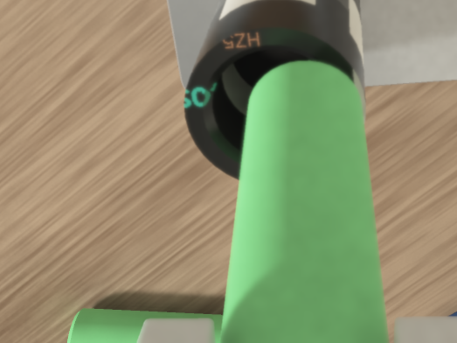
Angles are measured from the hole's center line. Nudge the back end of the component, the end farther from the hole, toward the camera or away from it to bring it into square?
Toward the camera
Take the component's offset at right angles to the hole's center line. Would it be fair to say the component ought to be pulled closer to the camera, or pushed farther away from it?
pushed
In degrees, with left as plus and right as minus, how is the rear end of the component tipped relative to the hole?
-3°
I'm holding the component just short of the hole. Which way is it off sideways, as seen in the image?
Right.
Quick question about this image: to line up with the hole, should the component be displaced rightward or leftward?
It should be displaced leftward.
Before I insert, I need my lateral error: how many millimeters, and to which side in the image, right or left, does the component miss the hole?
7.0 mm, right
